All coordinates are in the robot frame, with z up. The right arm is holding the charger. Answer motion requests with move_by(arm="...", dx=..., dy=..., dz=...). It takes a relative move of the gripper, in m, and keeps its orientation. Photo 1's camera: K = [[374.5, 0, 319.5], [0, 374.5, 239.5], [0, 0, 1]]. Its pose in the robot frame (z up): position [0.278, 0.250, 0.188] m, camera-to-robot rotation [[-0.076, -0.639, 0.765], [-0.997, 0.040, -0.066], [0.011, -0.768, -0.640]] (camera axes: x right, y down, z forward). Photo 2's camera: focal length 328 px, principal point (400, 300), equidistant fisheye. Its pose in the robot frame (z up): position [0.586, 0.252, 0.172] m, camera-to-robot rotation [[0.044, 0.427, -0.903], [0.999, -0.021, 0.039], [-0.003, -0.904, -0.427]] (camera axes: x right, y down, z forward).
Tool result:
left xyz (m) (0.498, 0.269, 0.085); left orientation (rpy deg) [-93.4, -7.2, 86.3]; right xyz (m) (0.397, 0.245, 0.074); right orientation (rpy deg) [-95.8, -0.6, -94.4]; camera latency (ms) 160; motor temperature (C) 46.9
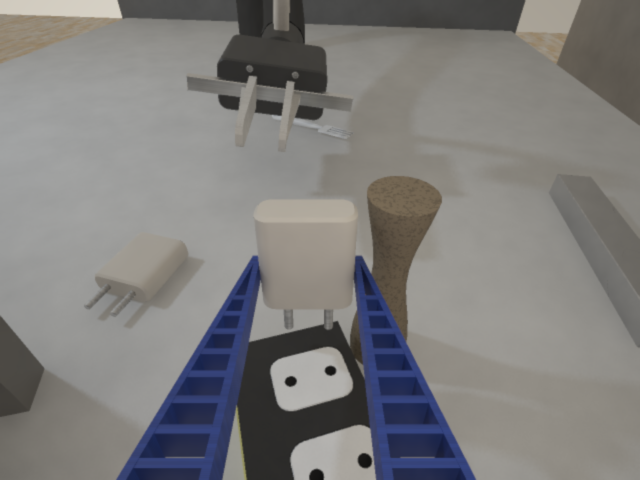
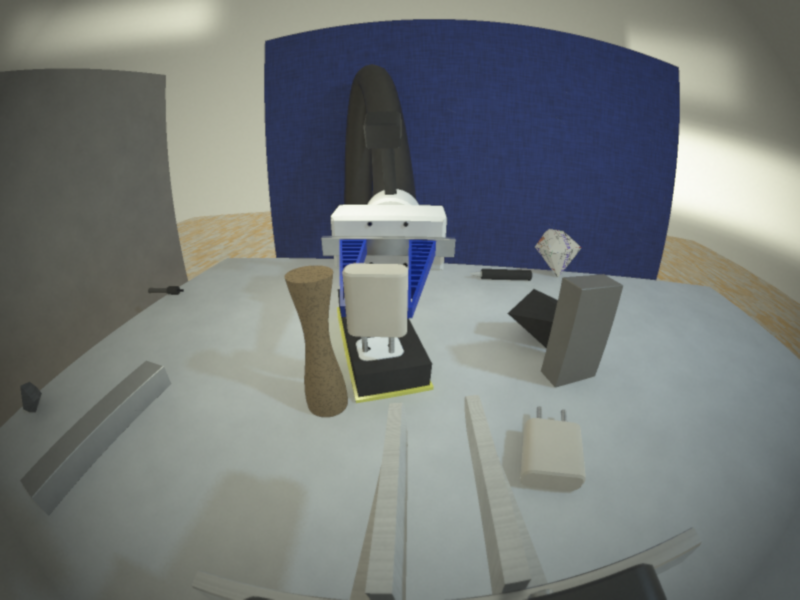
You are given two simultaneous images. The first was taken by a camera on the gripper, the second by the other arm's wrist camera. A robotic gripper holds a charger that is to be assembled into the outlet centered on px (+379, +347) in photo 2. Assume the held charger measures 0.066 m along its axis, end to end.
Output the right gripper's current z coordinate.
0.074 m
